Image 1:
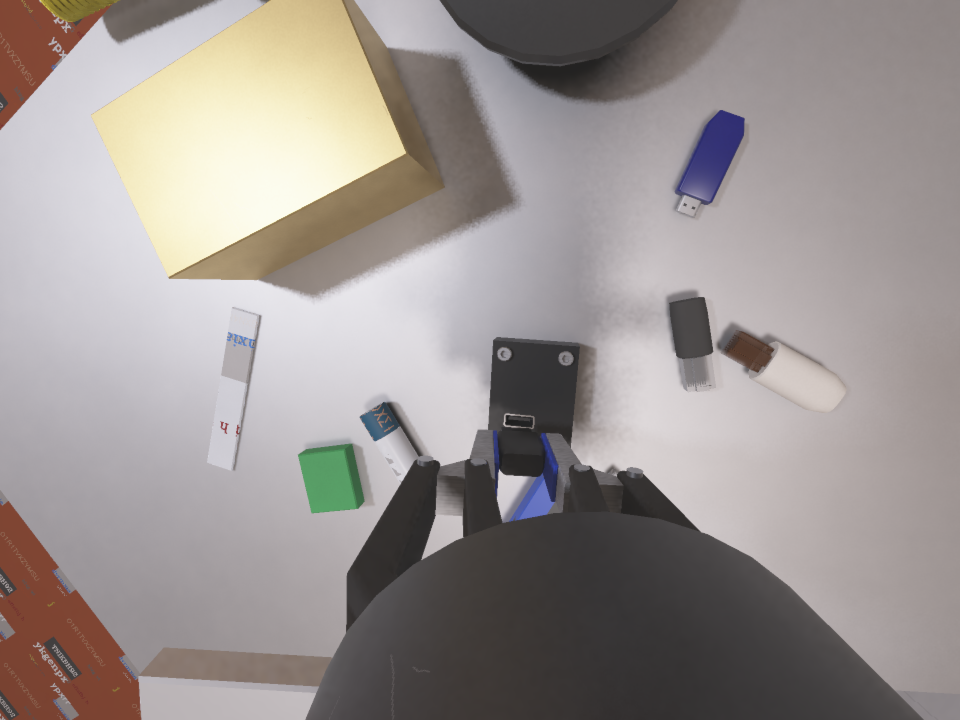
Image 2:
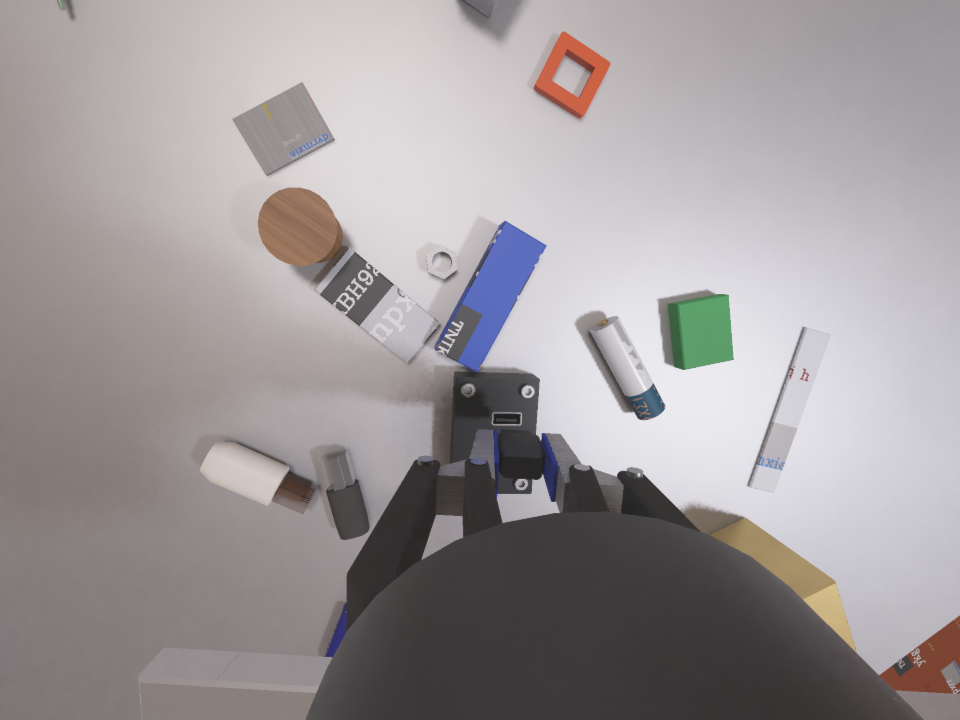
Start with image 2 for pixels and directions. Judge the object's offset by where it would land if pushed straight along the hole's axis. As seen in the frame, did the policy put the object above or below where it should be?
Below
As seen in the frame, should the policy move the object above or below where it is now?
Above
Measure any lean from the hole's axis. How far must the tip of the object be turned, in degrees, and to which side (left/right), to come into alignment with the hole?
8 degrees, left
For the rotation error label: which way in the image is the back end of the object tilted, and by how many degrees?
Left, 8°
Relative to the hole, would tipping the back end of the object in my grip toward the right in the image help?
Yes
